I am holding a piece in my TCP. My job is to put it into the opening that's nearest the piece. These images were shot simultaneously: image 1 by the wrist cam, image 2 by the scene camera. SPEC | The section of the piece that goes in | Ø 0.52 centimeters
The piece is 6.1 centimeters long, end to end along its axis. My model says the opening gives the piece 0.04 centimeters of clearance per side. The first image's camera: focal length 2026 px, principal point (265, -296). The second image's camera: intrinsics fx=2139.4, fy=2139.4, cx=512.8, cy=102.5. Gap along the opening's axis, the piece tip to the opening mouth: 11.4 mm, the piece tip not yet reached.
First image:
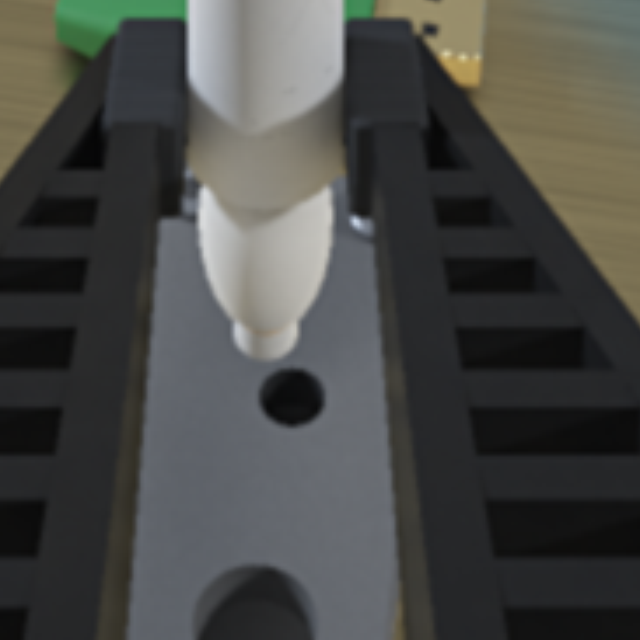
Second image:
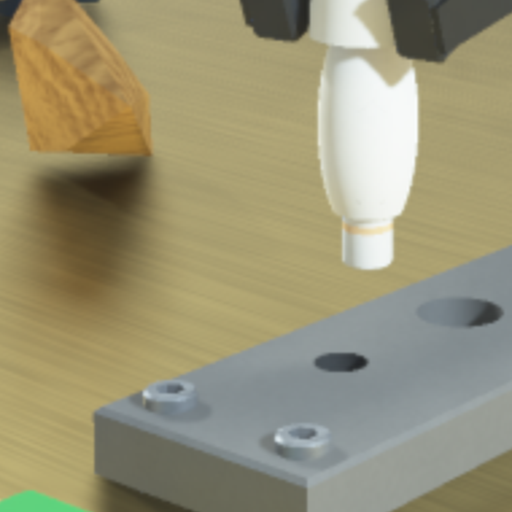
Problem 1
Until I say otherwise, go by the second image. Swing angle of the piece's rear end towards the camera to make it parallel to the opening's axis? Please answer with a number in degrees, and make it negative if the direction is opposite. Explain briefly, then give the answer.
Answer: If it were straight, the piece would be seen about 72° from end-on
It's seen about 72° from end-on
Its rear end leans 72 - 72 = 0°
Answer: 0

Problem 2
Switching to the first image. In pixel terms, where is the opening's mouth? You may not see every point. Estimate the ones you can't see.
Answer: (292, 397)

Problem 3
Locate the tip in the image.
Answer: (265, 334)

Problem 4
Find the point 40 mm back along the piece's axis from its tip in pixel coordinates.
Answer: (265, 8)

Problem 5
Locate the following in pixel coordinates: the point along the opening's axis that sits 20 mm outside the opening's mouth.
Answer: (294, 258)

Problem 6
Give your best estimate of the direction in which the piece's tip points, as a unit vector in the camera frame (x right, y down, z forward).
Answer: [0.00, 0.79, 0.62]

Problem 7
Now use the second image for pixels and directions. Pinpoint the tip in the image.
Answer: (367, 261)

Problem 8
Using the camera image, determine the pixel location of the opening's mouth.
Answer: (340, 362)

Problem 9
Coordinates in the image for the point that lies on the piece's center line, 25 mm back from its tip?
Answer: (368, 32)

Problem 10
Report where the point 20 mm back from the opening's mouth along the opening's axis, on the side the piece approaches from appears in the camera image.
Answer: (341, 184)

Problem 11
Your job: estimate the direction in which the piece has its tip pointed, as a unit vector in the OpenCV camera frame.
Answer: [-0.02, 0.97, 0.24]

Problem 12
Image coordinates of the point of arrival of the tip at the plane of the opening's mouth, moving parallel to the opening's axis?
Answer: (366, 362)

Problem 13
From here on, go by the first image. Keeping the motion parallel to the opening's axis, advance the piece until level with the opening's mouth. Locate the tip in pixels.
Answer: (265, 411)
